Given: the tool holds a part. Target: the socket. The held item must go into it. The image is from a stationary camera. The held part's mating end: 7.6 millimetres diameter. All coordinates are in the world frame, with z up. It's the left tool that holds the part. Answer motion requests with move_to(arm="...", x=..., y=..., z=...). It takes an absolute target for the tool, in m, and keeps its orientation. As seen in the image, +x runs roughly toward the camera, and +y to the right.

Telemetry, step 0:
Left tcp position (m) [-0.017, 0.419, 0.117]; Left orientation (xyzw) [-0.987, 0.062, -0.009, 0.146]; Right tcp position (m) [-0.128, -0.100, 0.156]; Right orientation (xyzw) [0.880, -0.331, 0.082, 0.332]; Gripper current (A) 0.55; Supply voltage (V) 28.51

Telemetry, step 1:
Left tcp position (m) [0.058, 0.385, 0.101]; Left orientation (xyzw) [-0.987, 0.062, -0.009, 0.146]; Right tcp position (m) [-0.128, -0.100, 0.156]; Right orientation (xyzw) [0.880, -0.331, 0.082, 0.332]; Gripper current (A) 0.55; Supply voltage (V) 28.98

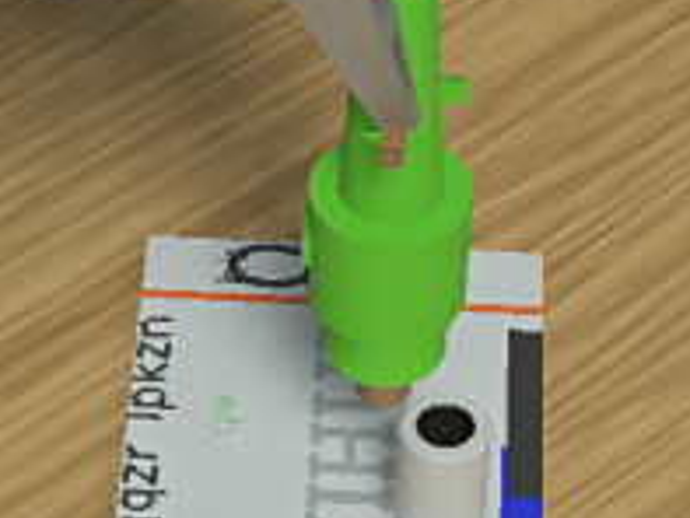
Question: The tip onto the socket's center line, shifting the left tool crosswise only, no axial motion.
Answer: move_to(arm="left", x=0.063, y=0.394, z=0.101)
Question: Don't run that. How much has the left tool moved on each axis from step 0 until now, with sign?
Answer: [0.075, -0.034, -0.016]
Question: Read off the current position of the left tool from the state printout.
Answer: [0.058, 0.385, 0.101]
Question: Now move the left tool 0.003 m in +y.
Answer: move_to(arm="left", x=0.058, y=0.388, z=0.101)
